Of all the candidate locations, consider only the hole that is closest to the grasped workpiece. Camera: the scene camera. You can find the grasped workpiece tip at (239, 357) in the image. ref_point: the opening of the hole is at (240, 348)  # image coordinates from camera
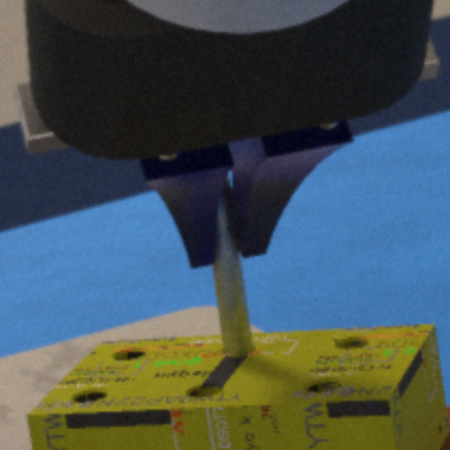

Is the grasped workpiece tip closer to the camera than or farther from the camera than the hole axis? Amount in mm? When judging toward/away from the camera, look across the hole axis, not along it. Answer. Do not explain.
Closer, 7 mm
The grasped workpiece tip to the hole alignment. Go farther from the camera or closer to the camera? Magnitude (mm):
Farther, 7 mm
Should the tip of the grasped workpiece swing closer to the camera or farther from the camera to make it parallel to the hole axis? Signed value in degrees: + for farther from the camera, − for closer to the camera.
-3
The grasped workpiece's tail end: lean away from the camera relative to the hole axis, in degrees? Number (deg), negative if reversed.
-3
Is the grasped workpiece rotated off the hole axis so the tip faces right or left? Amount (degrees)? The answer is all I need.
Left, 1 deg
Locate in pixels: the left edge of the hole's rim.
(224, 350)
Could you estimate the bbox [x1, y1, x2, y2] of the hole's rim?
[224, 342, 255, 353]
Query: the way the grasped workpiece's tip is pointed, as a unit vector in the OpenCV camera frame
[0.13, 0.97, 0.20]
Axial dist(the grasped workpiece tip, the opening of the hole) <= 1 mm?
Yes
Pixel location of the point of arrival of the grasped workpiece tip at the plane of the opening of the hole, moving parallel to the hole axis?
(239, 357)
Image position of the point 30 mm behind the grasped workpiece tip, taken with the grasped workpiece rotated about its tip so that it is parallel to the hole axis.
(220, 233)
